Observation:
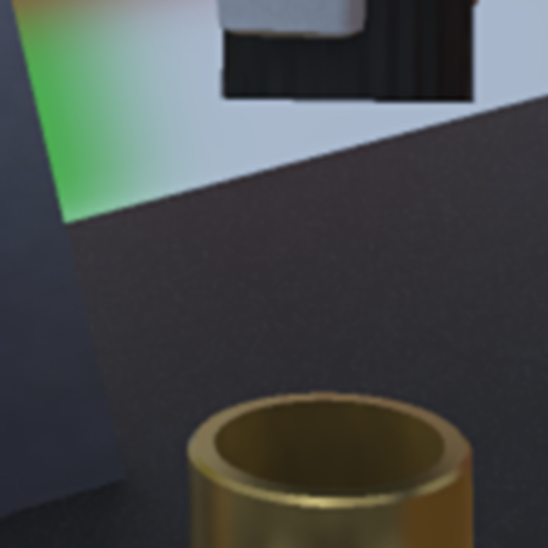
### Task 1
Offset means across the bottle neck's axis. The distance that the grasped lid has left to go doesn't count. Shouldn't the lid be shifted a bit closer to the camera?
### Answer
Yes
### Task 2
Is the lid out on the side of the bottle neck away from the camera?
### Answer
Yes
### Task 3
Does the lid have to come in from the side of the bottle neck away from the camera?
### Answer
Yes
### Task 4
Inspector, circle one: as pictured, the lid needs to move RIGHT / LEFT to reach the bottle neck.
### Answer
Left
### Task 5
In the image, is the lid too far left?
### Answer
No
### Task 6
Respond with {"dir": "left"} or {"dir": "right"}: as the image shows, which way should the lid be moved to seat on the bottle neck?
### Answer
{"dir": "left"}
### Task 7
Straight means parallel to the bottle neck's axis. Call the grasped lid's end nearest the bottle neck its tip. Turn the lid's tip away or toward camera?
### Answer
away
